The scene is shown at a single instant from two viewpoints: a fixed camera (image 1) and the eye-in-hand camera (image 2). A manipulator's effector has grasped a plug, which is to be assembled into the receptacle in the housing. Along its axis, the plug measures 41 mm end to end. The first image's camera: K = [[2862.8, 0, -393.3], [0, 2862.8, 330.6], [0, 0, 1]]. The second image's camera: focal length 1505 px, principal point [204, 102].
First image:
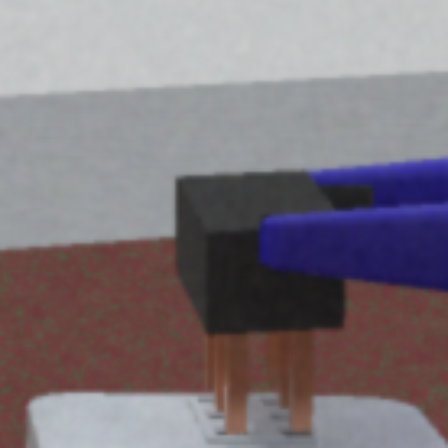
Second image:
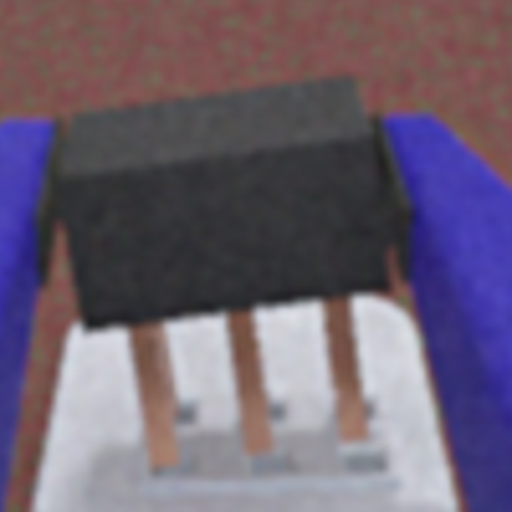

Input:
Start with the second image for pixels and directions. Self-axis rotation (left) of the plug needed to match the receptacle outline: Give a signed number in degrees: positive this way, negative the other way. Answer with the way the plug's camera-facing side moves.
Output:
2
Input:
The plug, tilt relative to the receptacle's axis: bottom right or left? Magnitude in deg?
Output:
6° right
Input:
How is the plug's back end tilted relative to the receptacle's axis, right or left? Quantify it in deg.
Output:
6° left
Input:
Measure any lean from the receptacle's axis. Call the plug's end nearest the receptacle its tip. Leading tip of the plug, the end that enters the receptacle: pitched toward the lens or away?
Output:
Toward the lens
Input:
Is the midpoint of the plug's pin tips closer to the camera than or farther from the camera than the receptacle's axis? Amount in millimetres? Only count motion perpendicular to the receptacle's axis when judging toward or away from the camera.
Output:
0.5 mm closer
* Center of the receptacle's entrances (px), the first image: [252, 415]
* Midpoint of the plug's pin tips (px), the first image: [256, 406]
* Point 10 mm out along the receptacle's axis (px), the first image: [255, 364]
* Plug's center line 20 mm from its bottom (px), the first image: [257, 307]
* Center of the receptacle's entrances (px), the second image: [267, 434]
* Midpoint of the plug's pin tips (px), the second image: [257, 423]
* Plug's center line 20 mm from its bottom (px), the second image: [236, 282]
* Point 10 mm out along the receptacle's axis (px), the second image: [265, 367]
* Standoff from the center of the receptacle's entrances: 2.1 mm
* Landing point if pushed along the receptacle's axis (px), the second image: [257, 436]
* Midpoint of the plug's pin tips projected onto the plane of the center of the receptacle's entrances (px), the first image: [256, 417]
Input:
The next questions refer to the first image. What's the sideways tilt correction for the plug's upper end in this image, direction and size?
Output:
Right, 2°
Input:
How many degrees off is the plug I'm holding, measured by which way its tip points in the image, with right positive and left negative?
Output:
2°
